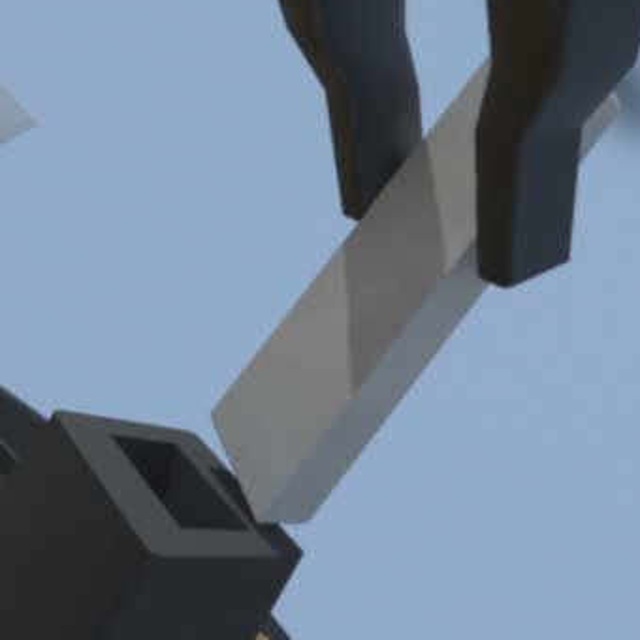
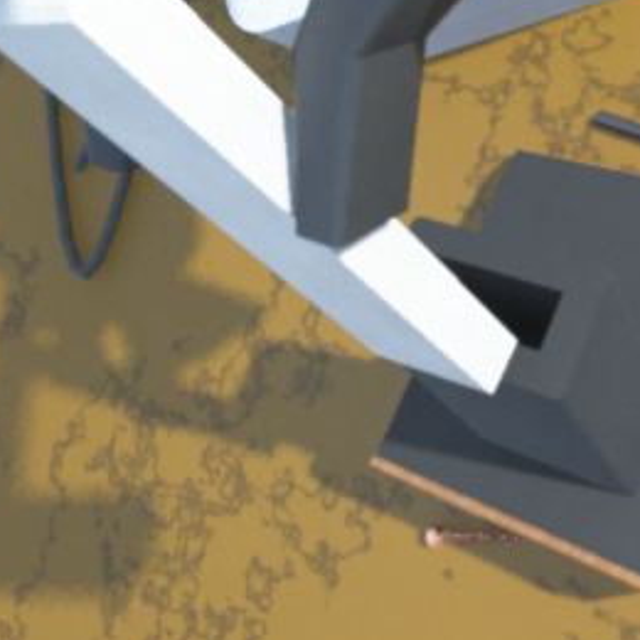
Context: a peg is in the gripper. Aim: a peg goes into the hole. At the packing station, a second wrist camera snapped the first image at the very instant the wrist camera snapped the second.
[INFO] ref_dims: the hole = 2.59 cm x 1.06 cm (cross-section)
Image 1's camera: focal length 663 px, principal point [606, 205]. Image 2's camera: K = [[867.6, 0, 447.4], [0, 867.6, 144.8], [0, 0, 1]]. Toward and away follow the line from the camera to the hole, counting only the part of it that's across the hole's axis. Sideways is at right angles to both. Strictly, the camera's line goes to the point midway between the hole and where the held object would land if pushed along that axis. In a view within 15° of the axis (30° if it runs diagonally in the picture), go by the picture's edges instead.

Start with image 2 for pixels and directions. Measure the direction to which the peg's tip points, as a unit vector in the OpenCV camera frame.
[0.49, 0.59, 0.63]
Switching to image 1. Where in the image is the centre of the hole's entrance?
[177, 480]
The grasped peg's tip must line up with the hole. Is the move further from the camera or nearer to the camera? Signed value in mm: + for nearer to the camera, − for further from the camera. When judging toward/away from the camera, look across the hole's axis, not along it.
6.3
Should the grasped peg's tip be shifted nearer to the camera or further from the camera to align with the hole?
nearer
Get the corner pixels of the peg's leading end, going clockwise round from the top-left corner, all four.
[213, 425], [247, 430], [293, 524], [256, 522]
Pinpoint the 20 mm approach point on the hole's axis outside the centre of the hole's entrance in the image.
[256, 355]
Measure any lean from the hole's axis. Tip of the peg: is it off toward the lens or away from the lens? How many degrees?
Away from the lens, 11°
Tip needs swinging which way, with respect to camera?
Toward the camera.
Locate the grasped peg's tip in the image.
[251, 472]
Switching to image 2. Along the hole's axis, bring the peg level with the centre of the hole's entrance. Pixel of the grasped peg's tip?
[453, 357]
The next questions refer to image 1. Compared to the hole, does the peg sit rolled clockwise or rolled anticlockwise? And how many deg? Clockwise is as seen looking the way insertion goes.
clockwise, 1 degree
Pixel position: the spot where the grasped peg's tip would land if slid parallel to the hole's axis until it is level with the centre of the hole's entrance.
[242, 488]
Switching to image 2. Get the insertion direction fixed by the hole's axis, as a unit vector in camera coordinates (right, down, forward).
[0.33, 0.54, 0.77]
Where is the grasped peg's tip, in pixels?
[447, 351]
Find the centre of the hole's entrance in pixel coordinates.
[481, 299]
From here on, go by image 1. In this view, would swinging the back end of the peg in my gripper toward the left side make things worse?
No
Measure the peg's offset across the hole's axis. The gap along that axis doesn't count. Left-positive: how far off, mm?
-8.6 mm
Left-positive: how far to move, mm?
8.6 mm
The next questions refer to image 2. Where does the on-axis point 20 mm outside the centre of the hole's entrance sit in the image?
[440, 244]
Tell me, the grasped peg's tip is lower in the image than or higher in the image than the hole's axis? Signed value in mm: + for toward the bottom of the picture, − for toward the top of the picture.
9.5
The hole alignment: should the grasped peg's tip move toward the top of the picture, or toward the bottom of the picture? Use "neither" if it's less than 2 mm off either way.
up
